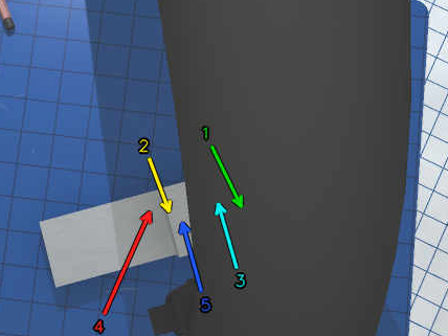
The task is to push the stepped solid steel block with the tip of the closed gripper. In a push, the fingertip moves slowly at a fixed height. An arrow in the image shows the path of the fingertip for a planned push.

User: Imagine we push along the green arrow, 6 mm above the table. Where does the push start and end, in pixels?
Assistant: From (212, 147) to (241, 205)

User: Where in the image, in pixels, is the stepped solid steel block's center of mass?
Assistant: (171, 220)

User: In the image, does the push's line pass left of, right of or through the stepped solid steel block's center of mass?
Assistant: Right of it

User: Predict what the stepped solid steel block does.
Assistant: It slides, and turns clockwise by about 25° (seen from above).
